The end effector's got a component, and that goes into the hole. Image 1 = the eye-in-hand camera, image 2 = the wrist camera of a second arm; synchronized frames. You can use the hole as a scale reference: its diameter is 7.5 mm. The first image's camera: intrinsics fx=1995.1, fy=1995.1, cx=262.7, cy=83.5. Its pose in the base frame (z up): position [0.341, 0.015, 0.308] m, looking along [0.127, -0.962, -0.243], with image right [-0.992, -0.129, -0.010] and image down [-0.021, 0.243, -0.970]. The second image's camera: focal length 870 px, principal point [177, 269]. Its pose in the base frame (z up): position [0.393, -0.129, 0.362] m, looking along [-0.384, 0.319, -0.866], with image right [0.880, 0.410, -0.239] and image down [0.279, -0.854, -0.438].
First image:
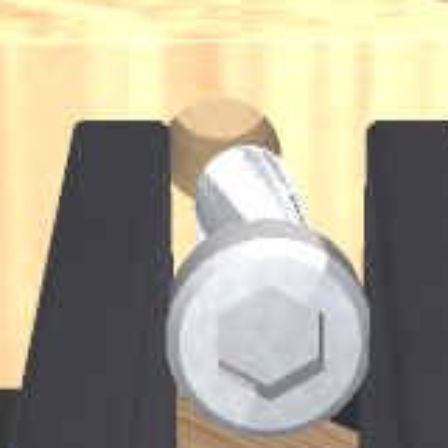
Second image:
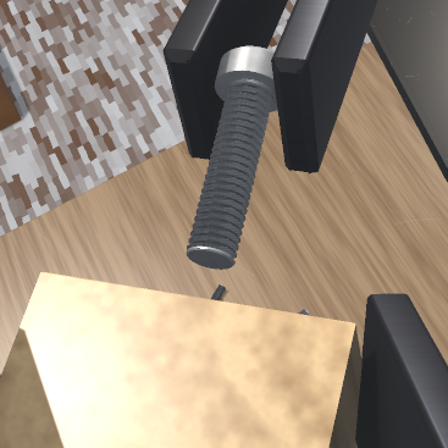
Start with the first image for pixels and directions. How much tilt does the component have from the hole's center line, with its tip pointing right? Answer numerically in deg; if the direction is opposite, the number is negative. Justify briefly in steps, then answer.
Tip at [245, 193]
20 mm back along its center line: [262, 296]
If it were straight, that would be at [251, 324]
The difference has a component of 11.7 px right
At about 20.89 px/mm, that's 11.7 / 20.89 = 0.6 mm
Its tail end leans asin(0.6 / 20) = 2° that way, so its tip points left
Final answer: -2
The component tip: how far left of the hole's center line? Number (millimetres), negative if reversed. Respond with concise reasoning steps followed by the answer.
Tip at [245, 193], hole at [220, 155]
Gap along the axis ≈ 7.8 mm
Pushed straight in, it lands at [244, 154]
Its miss has a component of 23.6 px right
Scale that way ≈ 16.29 px/mm
Offset = 23.6 / 16.29 = 1.4 mm
Final answer: -1.4
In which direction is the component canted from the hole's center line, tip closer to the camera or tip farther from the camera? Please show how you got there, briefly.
Tip at [245, 193]
20 mm back along its center line: [262, 296]
If it were straight, that would be at [251, 324]
The difference has a component of 27.3 px closer to the camera
At about 19.56 px/mm, that's 27.3 / 19.56 = 1.4 mm
Its tail end leans asin(1.4 / 20) = 4° that way, so its tip points farther from the camera
Final answer: Farther
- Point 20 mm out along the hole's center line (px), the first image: [221, 269]
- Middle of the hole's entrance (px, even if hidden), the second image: [203, 323]
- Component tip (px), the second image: [209, 259]
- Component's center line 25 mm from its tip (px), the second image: [253, 79]
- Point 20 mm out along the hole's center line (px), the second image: [247, 174]
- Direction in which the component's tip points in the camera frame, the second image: [-0.23, 0.91, -0.34]
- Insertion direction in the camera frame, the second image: [-0.28, 0.88, -0.39]
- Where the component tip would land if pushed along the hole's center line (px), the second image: [191, 320]
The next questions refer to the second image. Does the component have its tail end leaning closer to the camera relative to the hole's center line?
Yes
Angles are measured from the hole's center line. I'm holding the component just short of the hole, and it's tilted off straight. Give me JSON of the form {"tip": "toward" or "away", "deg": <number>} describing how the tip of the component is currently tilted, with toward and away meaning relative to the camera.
{"tip": "away", "deg": 3}
